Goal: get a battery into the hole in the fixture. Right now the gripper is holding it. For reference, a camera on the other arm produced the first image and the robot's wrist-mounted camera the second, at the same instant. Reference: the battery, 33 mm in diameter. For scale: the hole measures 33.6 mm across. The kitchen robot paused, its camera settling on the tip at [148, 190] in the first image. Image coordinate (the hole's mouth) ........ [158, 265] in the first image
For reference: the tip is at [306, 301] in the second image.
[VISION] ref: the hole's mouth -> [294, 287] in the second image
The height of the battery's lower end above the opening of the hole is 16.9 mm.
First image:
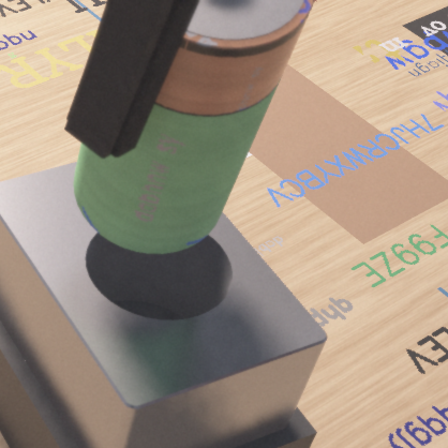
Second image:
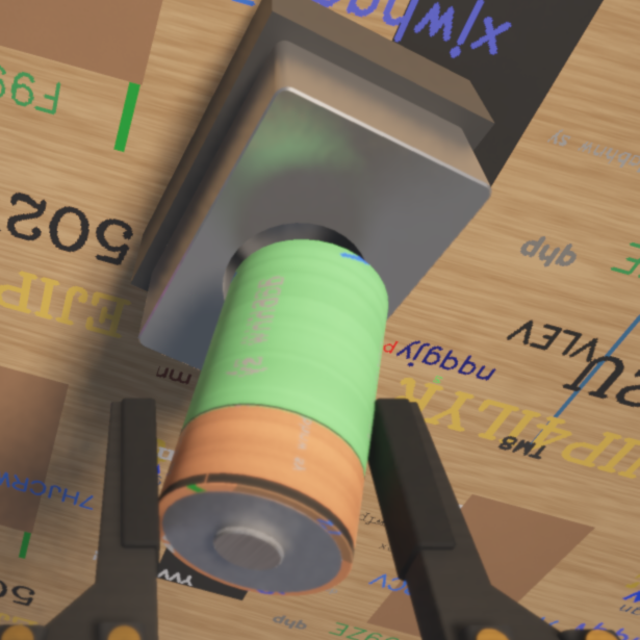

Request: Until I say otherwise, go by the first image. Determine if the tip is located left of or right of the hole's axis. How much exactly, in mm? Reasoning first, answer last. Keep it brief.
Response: Tip at [148, 190], hole at [158, 265]
Gap along the axis ≈ 16.9 mm
Pushed straight in, it lands at [136, 247]
Its miss has a component of 26.0 px left
Scale that way ≈ 4.39 px/mm
Offset = 26.0 / 4.39 = 5.9 mm
Answer: 5.9 mm left

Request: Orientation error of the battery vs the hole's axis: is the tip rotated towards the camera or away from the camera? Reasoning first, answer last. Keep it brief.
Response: If it were straight, the battery would be seen about 50° from end-on
It's seen about 38° from end-on
Its rear end leans 50 - 38 = 12° towards the camera, so its tip points away from the camera
Answer: Away

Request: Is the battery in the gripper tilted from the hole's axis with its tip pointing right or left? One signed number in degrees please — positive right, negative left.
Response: -4

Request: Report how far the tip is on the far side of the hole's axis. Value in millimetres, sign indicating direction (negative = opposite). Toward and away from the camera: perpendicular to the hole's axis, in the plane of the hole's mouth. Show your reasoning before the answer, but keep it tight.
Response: The first image: tip at [148, 190], hole at [158, 265]
The second image: tip at [306, 301], hole at [294, 287]
Let g be the gap along the axis, d the offset away from the first image's camera, and s the offset to the right in the first image
s ≈ -5.9 mm
In the first image it looks 15.2 mm out along the axis: 0.73 g + 0.69 d + 0.01 s = 15.2
In the second image it looks 2.4 mm across the axis (right is positive): 0.95 d + 0.3 s = 2.4
Solving: g = 16.8 mm, d = 4.4 mm
Answer: 4.4

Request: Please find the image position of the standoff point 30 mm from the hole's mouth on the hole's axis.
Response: [184, 160]

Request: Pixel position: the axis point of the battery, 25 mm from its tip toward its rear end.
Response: [172, 114]

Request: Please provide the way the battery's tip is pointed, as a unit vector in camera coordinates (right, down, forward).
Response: [-0.08, 0.43, 0.90]

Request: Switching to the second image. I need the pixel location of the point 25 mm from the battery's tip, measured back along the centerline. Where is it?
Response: [286, 386]

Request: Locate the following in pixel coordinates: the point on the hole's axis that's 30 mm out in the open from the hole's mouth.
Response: [298, 365]

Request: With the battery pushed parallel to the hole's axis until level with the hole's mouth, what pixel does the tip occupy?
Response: [303, 260]

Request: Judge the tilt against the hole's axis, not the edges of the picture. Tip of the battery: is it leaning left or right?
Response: Right.

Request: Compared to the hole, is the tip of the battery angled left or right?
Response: Right.
